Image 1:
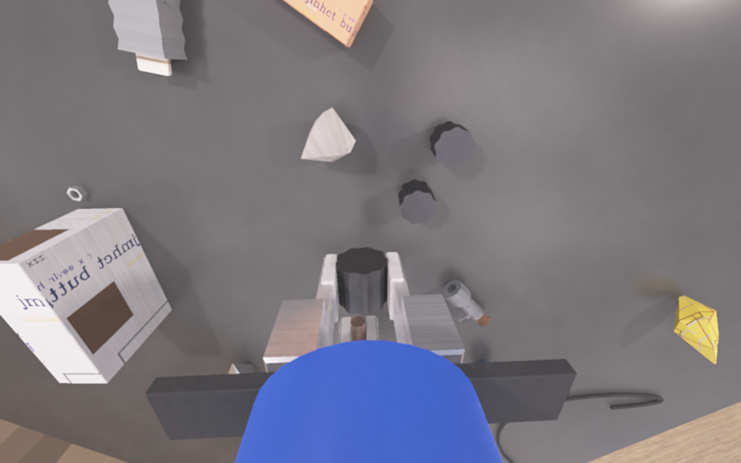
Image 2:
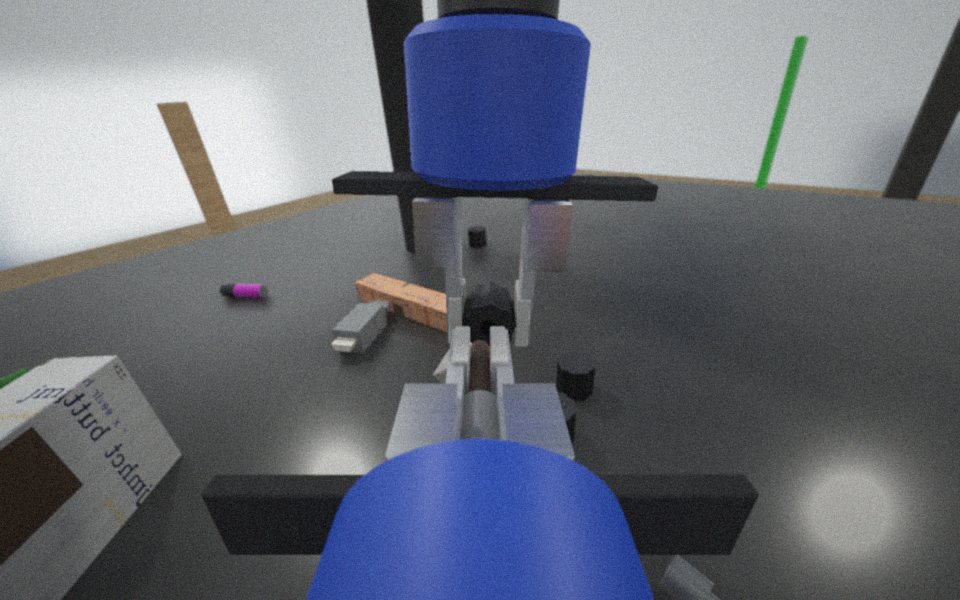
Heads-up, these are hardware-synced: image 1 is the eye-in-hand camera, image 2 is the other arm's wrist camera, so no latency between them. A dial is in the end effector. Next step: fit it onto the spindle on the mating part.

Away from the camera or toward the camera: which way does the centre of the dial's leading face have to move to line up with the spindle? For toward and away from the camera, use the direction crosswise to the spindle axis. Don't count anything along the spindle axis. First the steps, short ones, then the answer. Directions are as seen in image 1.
Image 1: leading end at [363, 299], spindle at [357, 321]
Image 2: leading end at [488, 328], spindle at [479, 348]
Let g be the gap along the axis, d the offset away from image 1's camera, and s the offset to the right in image 1
s ≈ 3.7 mm
In image 1 it looks 10.5 mm out along the axis: 0.73 g + 0.68 d - 0.01 s = 10.5
In image 2 it looks 8.9 mm out along the axis: 0.55 g - 0.83 d - 0.05 s = 8.9
Solving: g = 15.2 mm, d = -0.9 mm
=> Away
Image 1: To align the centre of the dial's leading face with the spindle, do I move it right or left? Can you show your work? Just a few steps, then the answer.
Leading end at [363, 299], spindle at [357, 321]
Gap along the axis ≈ 15.2 mm
Pushed straight on, it lands at [364, 321]
Its miss has a component of 7.0 px right
Scale that way ≈ 1.89 px/mm
Offset = 7.0 / 1.89 = 3.7 mm
=> Left
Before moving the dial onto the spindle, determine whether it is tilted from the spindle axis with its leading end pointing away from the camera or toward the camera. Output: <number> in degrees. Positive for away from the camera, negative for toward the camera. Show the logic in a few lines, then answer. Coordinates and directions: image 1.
Leading end at [363, 299]
20 mm back along its center line: [361, 265]
If it were straight, that would be at [360, 265]
The difference has a component of 0.0 px toward the camera
At about 1.15 px/mm, that's 0.0 / 1.15 = 0.0 mm
Its tail end leans asin(0.0 / 20) = 0° that way
=> 0
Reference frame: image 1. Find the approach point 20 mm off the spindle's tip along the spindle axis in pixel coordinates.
[354, 291]
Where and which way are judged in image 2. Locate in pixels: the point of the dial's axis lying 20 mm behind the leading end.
[489, 307]
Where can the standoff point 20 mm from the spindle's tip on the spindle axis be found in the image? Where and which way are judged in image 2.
[479, 323]
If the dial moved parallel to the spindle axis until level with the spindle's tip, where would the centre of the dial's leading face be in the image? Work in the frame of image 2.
[489, 346]
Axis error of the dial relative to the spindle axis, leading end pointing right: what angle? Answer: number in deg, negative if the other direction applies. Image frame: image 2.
-2
